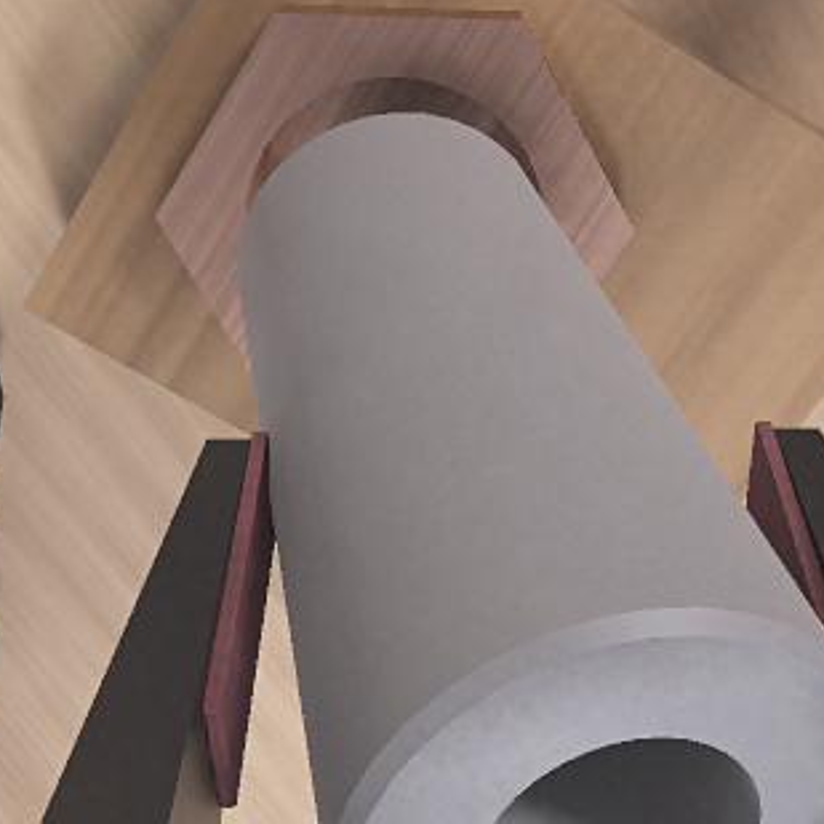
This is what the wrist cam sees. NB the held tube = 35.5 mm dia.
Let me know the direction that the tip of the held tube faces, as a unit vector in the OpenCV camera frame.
[-0.20, -0.40, 0.89]
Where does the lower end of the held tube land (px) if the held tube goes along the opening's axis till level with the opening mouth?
(398, 217)
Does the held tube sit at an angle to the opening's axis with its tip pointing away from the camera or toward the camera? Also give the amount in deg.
toward, 8°
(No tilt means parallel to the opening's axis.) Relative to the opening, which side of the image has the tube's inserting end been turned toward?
Left
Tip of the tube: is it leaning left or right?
Left.
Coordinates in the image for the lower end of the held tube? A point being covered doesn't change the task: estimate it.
(393, 258)
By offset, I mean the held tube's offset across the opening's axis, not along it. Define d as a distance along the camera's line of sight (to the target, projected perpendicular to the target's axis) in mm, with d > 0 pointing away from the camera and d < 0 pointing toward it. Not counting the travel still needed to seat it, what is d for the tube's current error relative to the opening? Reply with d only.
-0.9
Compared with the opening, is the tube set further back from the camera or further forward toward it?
Further forward
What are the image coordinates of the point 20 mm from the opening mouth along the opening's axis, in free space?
(387, 276)
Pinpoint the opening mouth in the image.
(394, 224)
